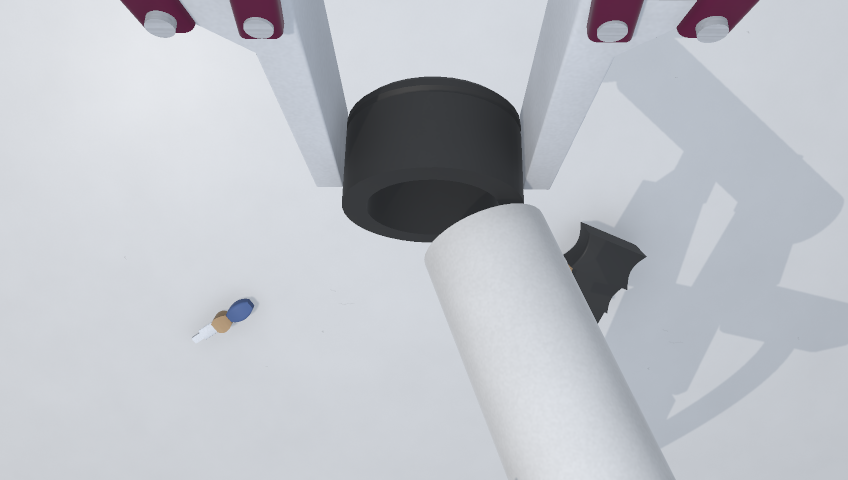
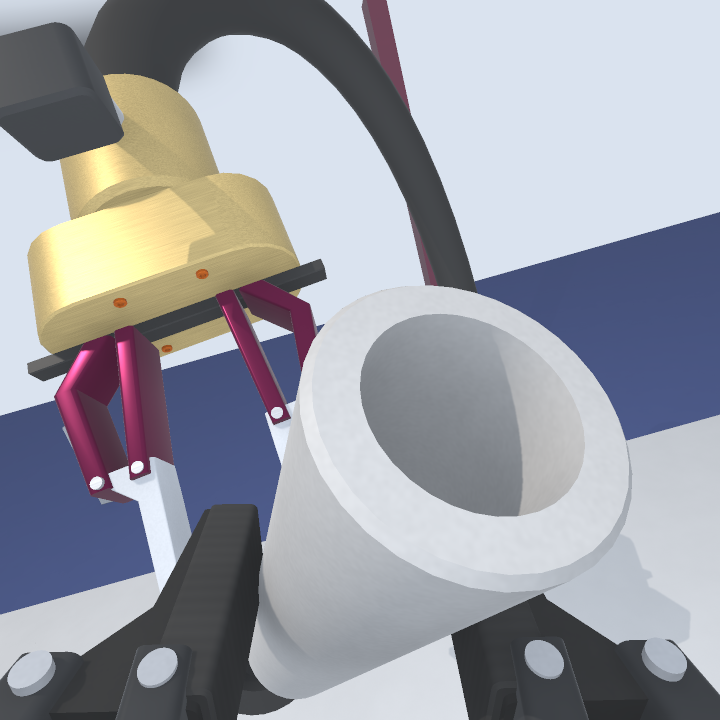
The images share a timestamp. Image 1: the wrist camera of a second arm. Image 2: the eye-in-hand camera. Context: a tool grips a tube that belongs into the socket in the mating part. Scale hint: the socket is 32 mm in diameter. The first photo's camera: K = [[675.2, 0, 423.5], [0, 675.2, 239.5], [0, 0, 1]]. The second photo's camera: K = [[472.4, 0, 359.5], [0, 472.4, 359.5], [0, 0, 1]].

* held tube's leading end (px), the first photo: (484, 241)
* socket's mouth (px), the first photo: (432, 209)
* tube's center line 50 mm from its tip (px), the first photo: (570, 437)
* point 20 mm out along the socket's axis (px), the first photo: (431, 289)
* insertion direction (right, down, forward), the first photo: [0.02, -0.93, 0.37]
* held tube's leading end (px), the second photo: (299, 634)
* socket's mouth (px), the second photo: (258, 629)
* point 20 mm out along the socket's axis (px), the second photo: (239, 637)
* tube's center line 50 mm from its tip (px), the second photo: (327, 597)
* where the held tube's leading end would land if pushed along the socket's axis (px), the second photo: (302, 632)
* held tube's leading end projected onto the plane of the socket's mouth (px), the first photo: (483, 219)

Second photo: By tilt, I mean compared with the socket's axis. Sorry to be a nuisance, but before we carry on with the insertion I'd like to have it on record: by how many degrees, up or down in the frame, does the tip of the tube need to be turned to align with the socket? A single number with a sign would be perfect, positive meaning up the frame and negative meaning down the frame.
+14°

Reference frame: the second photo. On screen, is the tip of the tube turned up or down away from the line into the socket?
down

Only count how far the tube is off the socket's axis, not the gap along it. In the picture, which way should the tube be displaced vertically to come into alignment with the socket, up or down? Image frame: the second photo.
Up

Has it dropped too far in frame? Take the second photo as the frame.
Yes

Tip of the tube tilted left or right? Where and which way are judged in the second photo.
Left
